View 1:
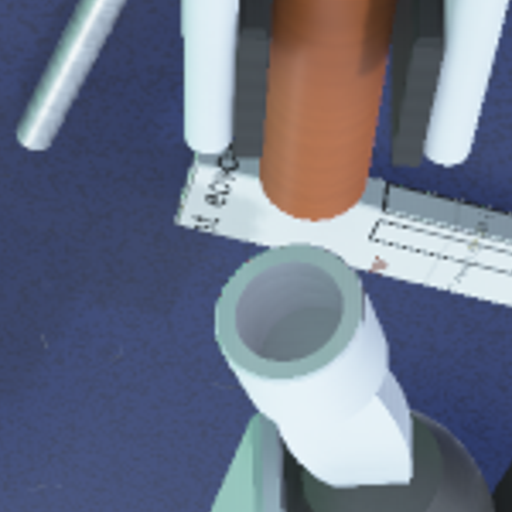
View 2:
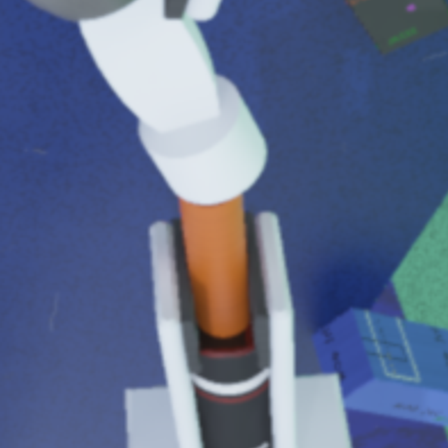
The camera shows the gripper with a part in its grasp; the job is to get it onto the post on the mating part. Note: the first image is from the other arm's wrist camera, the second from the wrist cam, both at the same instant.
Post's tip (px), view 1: [313, 173]
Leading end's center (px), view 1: [288, 311]
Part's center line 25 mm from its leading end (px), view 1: [344, 418]
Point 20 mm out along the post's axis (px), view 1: [300, 279]
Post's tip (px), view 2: [208, 182]
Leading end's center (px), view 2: [216, 161]
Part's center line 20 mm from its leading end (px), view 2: [164, 73]
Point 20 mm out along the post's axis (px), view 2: [199, 94]
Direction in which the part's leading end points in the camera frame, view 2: [0.45, 0.62, 0.64]
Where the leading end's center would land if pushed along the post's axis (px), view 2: [222, 217]
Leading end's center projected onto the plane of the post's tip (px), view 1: [296, 242]
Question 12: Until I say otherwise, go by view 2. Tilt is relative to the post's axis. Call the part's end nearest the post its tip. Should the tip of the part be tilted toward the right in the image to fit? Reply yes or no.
no
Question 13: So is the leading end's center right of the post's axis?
Yes
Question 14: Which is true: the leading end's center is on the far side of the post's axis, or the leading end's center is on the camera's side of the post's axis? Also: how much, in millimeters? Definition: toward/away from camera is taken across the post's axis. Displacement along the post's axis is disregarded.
7 mm to the camera's side
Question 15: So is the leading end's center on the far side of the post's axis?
No
